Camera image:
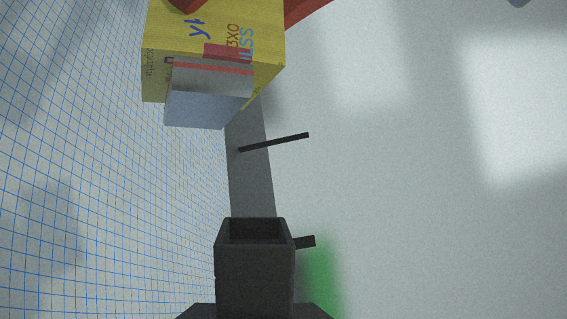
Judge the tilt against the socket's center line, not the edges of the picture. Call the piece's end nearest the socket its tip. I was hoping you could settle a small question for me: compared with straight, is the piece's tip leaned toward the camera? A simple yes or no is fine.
Yes
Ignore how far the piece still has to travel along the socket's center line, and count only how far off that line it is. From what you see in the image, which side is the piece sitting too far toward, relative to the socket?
The left
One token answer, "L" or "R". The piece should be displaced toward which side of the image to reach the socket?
R
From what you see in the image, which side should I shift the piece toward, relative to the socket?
The right
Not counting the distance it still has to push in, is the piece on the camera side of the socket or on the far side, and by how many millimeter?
On the camera side, 14 mm.
